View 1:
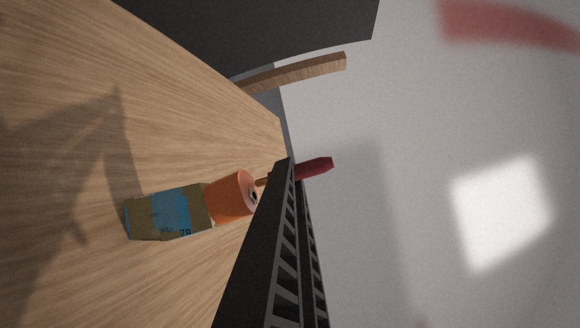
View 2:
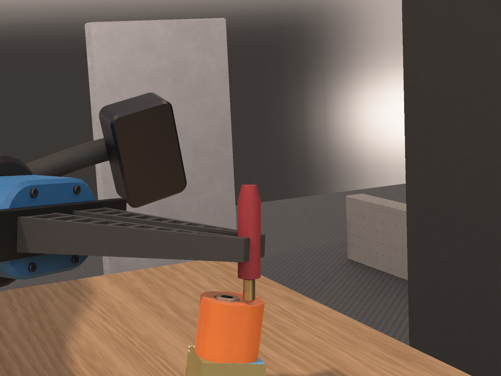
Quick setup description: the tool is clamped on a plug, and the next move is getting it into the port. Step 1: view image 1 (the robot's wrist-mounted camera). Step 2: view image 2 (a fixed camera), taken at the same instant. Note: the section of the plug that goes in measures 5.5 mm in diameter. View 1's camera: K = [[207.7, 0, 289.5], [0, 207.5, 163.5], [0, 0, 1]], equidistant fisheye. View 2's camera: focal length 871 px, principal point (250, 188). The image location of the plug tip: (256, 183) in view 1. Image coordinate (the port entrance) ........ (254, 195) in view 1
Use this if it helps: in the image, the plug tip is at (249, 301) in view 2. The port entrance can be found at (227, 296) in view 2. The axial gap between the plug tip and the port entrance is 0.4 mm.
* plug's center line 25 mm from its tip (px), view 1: (290, 174)
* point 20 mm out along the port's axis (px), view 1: (283, 184)
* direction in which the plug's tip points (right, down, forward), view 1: [-0.93, 0.28, 0.24]
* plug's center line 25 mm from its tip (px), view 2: (249, 246)
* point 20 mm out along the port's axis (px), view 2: (231, 254)
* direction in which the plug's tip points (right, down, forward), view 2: [0.00, 0.99, 0.10]
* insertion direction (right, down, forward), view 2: [-0.11, 0.99, 0.10]
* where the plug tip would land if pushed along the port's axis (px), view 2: (249, 301)
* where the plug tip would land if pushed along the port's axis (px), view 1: (255, 184)

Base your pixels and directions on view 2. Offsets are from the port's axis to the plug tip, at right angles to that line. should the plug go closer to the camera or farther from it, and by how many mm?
farther from the camera, 5.0 mm

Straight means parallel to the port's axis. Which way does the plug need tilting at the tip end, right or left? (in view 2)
Left

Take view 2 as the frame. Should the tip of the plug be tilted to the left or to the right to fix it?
The tip should be tilted to the left.

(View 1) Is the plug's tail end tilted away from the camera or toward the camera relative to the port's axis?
toward

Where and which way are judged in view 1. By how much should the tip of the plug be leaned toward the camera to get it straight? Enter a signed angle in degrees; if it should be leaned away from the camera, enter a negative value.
3°
